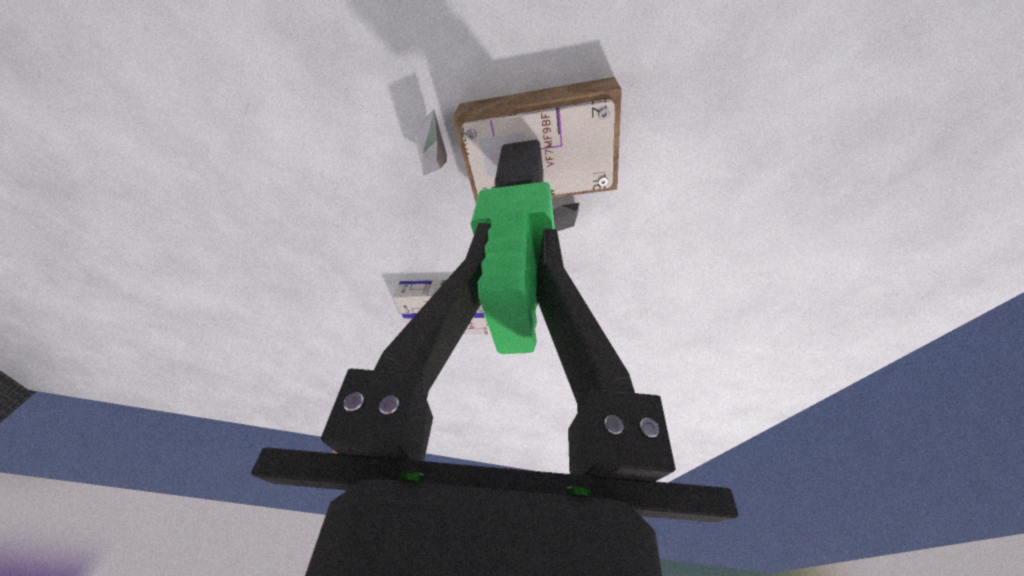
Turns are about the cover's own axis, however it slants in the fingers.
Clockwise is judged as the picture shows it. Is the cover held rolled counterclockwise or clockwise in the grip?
counterclockwise
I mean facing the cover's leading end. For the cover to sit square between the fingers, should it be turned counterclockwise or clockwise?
counterclockwise
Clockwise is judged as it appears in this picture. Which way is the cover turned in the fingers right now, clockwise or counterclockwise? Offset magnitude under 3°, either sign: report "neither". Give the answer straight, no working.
counterclockwise
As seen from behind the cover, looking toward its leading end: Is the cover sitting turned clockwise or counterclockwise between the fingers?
counterclockwise
